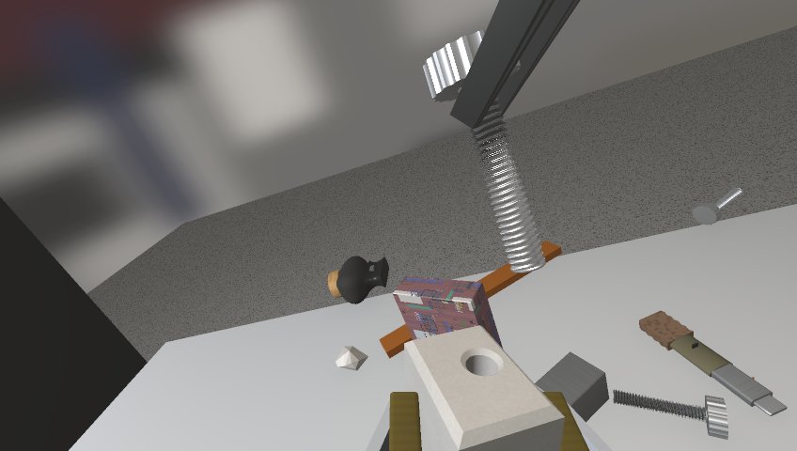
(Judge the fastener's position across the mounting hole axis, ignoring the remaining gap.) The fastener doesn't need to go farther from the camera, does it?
Yes, it does.
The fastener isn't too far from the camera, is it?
No, it isn't.
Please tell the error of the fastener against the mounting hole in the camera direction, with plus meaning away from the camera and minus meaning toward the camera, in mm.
-1.3 mm
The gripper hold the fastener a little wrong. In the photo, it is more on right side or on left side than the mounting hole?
Right side
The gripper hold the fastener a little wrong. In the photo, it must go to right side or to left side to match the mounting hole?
Left side
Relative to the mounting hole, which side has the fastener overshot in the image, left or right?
Right
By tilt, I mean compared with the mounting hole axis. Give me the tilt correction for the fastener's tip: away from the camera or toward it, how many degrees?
Away from the camera, 8.2°
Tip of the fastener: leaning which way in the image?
Right
